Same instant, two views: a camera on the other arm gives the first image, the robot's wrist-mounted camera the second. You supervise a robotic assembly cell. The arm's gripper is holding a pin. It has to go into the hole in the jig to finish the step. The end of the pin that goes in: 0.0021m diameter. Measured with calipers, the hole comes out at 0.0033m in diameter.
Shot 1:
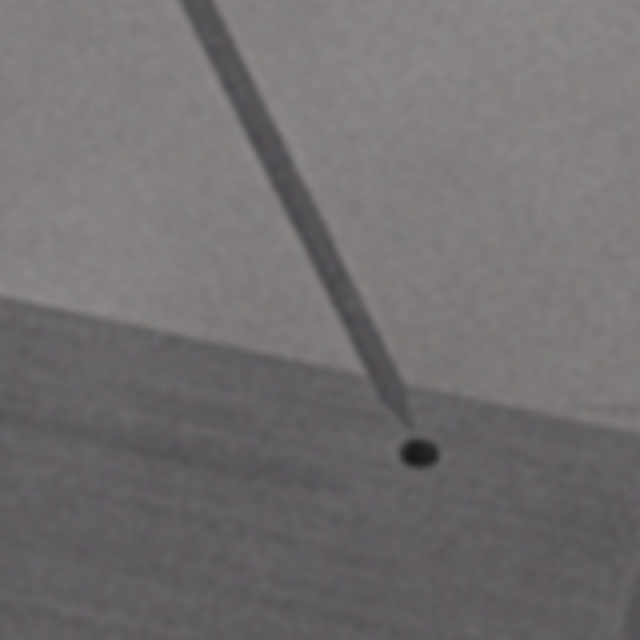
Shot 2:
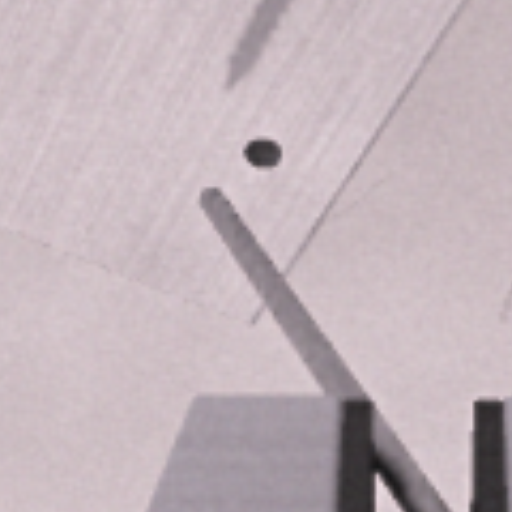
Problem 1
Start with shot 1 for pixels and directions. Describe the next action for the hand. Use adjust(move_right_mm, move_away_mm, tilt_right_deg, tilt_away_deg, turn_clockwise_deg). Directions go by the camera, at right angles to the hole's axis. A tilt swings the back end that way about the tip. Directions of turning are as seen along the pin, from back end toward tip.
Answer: adjust(0.7, 4.5, 25, -13, 0)
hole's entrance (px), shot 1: (419, 453)
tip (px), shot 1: (411, 429)
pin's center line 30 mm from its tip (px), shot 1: (243, 94)
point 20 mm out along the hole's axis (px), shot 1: (426, 263)
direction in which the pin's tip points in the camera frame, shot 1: [0.39, 0.75, 0.54]
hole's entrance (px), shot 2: (263, 153)
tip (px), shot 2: (204, 189)
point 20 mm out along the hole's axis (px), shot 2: (246, 312)
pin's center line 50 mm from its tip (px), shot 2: (372, 432)
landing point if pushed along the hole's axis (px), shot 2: (211, 135)
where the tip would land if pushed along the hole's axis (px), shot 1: (409, 494)
